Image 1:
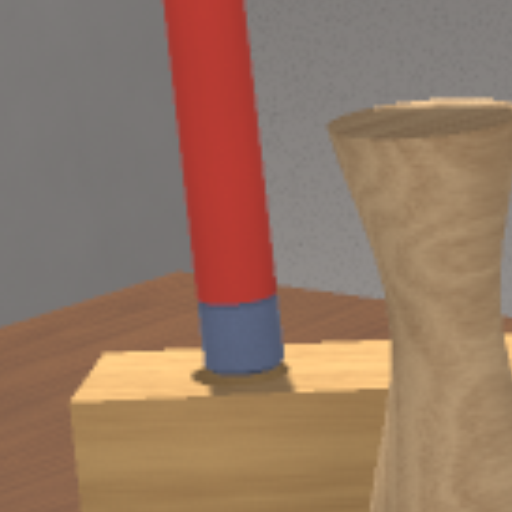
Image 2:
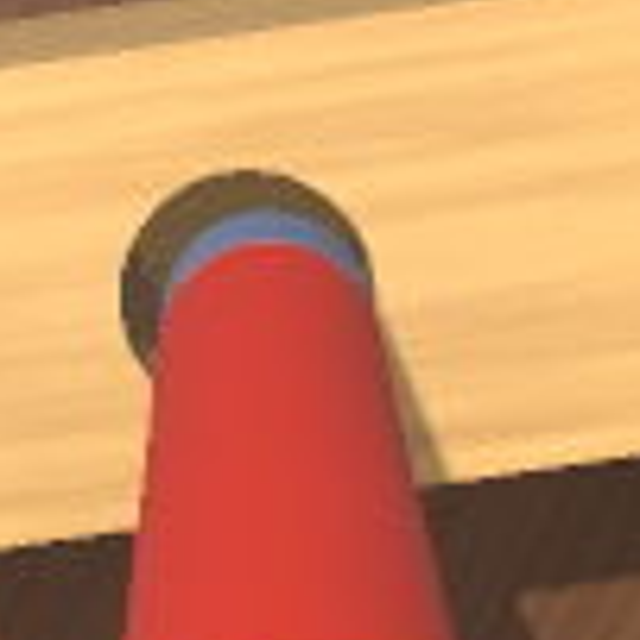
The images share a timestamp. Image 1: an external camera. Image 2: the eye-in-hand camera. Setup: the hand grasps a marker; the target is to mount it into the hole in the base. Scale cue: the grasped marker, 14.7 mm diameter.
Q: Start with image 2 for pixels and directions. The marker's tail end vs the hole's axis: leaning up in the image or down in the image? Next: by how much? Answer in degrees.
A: 0°
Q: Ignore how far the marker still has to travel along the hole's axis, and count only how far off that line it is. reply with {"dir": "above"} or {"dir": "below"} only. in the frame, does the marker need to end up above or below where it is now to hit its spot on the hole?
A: {"dir": "above"}
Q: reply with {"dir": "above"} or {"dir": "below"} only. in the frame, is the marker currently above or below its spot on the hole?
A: {"dir": "below"}
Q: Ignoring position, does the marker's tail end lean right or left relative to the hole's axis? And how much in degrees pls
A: 0°
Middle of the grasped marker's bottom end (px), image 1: [245, 366]
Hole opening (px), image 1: [240, 372]
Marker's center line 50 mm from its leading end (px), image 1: [214, 97]
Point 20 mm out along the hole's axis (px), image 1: [228, 265]
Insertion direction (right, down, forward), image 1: [0.11, 0.99, 0.07]
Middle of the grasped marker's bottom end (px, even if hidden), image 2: [266, 312]
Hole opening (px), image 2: [247, 296]
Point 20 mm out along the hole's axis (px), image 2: [251, 353]
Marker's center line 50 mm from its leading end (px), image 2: [278, 488]
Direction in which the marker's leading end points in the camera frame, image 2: [0.00, -0.03, 1.00]
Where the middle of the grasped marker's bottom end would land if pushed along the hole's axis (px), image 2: [266, 308]
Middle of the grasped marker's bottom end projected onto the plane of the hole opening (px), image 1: [245, 373]
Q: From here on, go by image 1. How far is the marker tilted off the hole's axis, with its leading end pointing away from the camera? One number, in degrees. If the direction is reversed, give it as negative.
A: 0
